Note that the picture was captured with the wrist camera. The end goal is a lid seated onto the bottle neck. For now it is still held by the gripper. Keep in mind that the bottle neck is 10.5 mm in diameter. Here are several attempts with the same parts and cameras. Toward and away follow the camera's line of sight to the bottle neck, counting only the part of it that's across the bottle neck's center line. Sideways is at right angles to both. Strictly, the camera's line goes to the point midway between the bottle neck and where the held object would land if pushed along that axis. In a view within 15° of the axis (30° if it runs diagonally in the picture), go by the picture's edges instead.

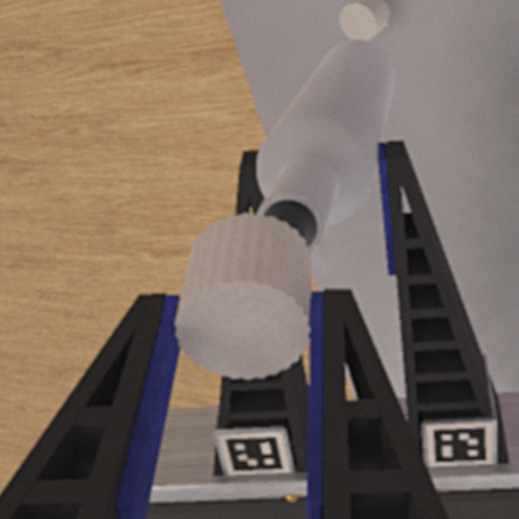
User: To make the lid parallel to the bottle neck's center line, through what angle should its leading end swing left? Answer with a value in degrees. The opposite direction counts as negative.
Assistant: -13

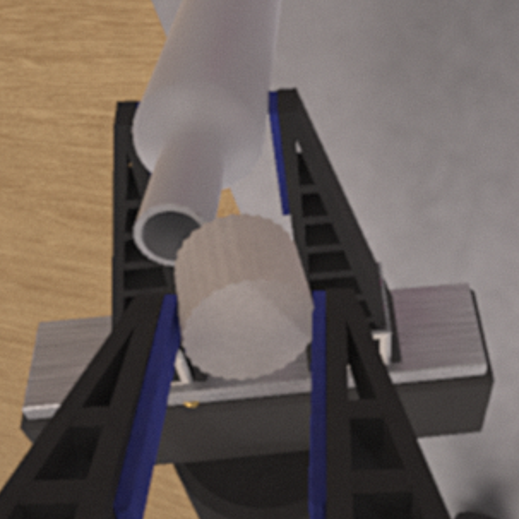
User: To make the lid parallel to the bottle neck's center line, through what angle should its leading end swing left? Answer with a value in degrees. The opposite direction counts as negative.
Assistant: -12

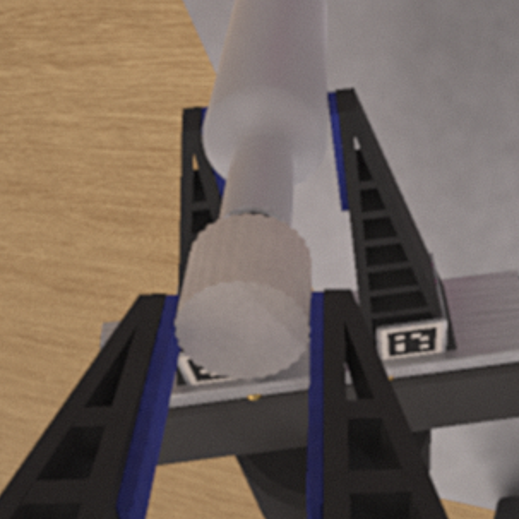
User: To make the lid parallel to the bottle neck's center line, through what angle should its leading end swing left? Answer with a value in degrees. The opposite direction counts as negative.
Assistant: 0

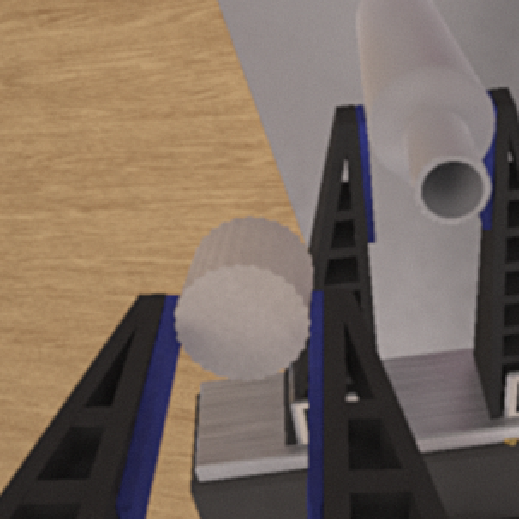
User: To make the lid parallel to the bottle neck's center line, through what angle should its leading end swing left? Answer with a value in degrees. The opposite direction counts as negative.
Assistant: 0
